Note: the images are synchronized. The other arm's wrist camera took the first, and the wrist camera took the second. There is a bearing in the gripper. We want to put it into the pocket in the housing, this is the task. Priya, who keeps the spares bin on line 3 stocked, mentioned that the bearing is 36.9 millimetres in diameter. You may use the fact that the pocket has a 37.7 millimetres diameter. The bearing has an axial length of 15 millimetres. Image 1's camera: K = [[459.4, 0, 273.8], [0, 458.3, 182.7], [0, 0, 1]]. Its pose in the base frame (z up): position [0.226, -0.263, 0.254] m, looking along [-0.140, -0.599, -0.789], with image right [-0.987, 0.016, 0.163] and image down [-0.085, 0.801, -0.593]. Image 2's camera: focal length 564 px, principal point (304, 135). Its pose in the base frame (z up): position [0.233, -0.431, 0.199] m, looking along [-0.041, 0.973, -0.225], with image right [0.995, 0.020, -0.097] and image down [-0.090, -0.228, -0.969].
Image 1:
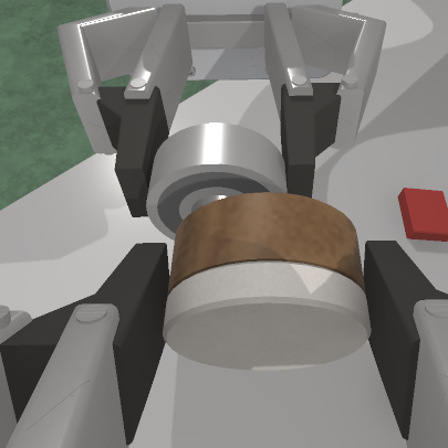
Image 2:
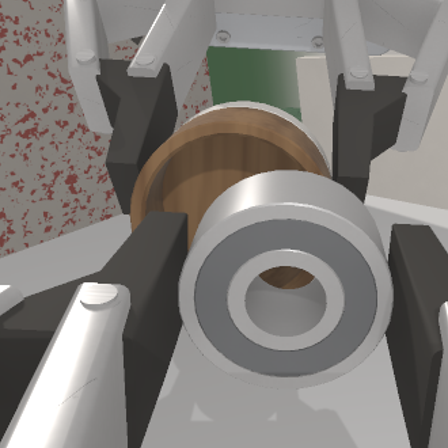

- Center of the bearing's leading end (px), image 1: (218, 212)
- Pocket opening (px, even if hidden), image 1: (266, 244)
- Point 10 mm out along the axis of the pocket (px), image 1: (266, 210)
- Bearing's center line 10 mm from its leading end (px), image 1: (219, 183)
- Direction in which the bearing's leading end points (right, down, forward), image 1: [0.04, 0.75, -0.66]
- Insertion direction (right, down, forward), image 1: [0.02, 0.79, -0.61]
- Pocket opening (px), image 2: (232, 222)
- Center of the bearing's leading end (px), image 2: (288, 258)
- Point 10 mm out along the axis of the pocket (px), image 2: (224, 241)
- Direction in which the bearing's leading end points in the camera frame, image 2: [0.00, -0.30, 0.95]
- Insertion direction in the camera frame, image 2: [0.02, -0.24, 0.97]
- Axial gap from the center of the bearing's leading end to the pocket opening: 11.0 mm
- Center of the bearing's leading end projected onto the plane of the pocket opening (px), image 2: (290, 235)
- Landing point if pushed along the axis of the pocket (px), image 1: (215, 249)
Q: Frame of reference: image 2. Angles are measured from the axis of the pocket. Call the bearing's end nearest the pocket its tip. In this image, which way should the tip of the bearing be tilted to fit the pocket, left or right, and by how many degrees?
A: Right, 2 degrees
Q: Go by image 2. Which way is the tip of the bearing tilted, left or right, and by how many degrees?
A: Left, 2 degrees
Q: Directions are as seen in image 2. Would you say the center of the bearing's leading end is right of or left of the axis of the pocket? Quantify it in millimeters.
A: Right, 12.8 mm
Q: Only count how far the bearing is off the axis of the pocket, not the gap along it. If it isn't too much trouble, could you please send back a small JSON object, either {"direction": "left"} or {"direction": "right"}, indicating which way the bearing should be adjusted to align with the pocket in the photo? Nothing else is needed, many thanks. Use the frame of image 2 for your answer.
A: {"direction": "left"}
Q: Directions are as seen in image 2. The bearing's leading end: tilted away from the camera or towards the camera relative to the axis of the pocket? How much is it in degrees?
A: Towards, 4°
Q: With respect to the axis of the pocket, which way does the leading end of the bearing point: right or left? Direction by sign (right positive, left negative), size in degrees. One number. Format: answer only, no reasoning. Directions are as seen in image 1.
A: +1
